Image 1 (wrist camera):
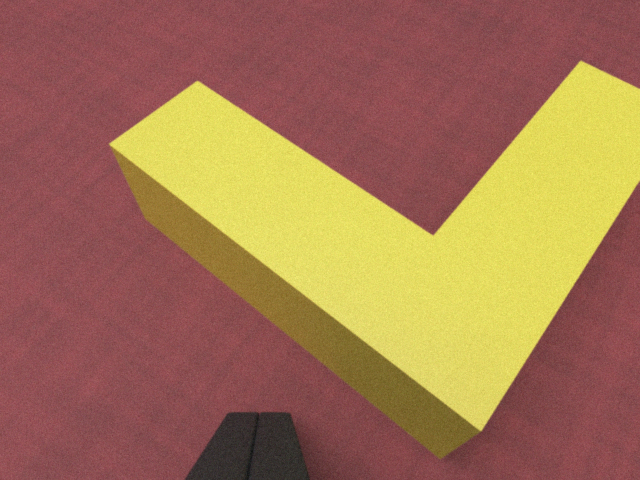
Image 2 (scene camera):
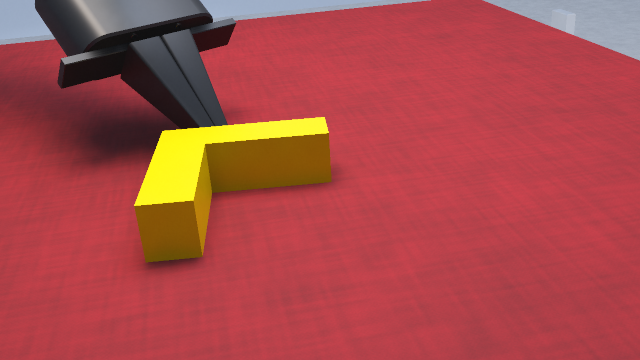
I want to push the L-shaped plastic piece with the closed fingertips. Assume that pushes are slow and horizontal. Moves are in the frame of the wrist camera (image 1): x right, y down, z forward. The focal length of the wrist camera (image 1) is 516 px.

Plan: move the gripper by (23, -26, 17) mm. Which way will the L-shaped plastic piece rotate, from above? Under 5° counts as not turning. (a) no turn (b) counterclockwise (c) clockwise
a

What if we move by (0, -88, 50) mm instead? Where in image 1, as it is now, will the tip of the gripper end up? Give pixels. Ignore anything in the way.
(278, 86)
